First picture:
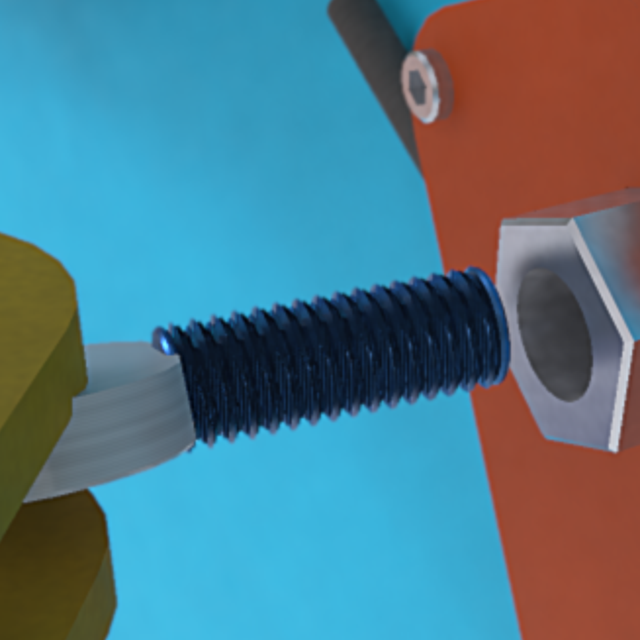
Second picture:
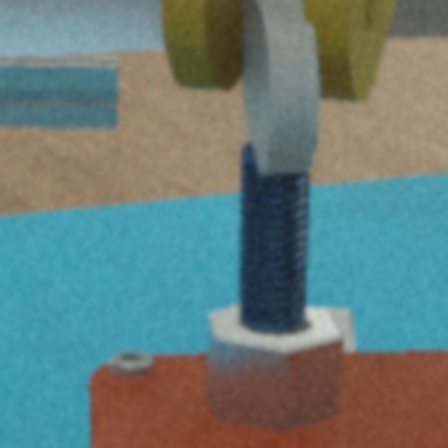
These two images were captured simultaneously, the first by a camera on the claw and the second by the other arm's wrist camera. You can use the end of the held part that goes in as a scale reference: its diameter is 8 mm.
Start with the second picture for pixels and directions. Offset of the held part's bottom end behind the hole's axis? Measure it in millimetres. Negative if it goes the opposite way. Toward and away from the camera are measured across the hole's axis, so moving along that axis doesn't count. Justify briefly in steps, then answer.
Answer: The second picture: tip at (271, 316), hole at (275, 322)
The first picture: tip at (489, 325), hole at (553, 335)
Let g be the gap along the axis, d the offset away from the second picture's camera, and s the offset to the right in the second picture
s ≈ -0.4 mm
In the second picture it looks 0.8 mm out along the axis: 0.94 g + 0.34 d = 0.8
In the first picture it looks 3.8 mm out along the axis: 0.87 g - 0.46 d + 0.17 s = 3.8
Solving: g = 2.3 mm, d = -4.0 mm
Answer: -4.0

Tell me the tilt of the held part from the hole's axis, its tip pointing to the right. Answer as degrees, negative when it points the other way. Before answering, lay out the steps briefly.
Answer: Tip at (271, 316)
30 mm back along its center line: (277, 67)
If it were straight, that would be at (283, 56)
The difference has a component of 5.1 px to the left
At about 9.31 px/mm, that's 5.1 / 9.31 = 0.5 mm
Its back end leans asin(0.5 / 30) = 1° that way, so its tip points to the right
Answer: +1

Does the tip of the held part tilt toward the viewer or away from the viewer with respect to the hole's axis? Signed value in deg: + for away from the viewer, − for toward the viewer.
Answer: +9

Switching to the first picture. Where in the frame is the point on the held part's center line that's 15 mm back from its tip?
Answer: (260, 371)

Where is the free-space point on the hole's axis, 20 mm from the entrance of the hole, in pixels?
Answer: (261, 421)

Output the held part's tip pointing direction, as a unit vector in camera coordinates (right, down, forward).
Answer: [0.89, -0.23, 0.40]

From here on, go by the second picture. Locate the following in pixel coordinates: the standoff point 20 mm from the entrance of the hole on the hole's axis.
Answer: (282, 157)

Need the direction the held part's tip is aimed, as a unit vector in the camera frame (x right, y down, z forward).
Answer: [-0.02, 0.90, 0.44]

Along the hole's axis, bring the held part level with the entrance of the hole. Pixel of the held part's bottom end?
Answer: (271, 334)

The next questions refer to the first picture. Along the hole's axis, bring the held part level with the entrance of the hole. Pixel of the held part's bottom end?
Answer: (519, 316)
